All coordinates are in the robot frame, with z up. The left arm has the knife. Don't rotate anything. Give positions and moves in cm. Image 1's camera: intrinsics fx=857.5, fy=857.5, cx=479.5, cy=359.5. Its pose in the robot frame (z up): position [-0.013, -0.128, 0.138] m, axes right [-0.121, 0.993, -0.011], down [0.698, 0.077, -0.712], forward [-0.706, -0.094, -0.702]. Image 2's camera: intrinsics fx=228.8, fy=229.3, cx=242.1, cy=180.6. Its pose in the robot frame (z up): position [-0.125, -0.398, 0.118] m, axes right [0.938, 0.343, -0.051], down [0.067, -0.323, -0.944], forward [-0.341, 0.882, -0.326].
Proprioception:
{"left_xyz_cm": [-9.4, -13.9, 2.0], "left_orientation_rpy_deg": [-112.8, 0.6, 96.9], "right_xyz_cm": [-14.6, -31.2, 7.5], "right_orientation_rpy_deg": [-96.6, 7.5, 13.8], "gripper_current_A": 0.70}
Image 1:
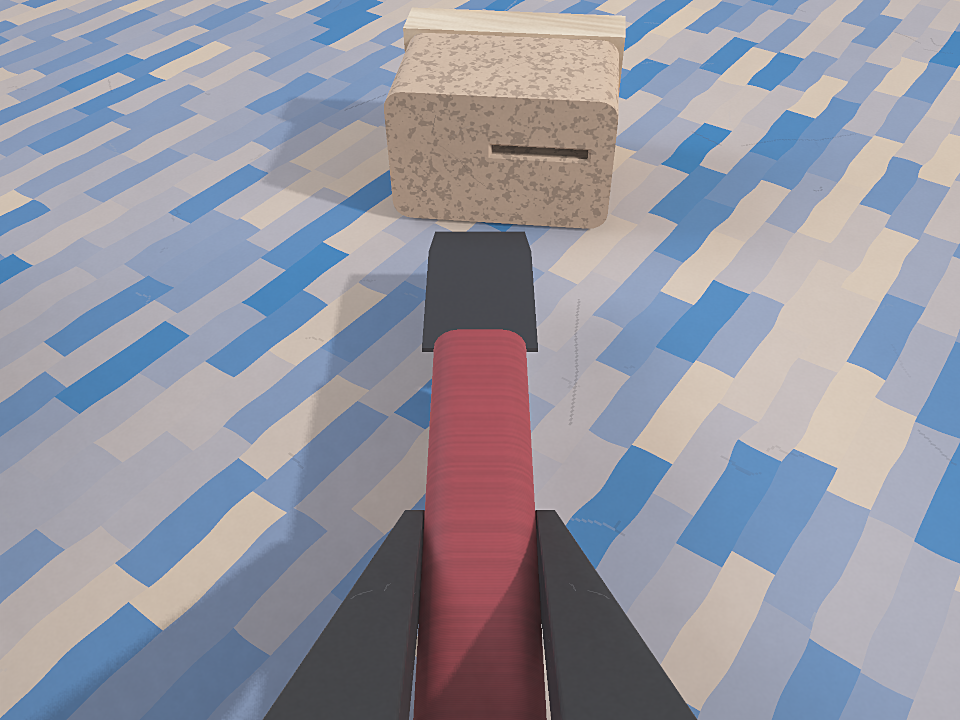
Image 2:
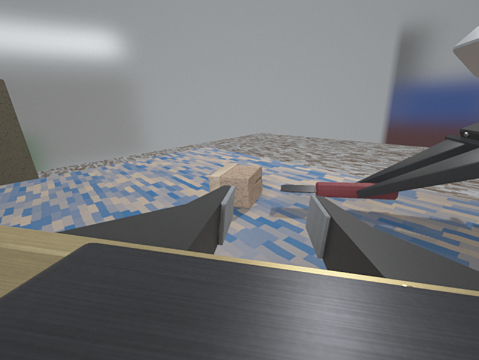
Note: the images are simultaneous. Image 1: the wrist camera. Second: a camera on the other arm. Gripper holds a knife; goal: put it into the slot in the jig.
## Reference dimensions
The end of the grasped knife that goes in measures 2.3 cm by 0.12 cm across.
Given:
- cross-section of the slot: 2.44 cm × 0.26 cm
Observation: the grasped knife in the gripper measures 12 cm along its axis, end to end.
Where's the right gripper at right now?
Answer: [-14.6, -31.2, 7.5]
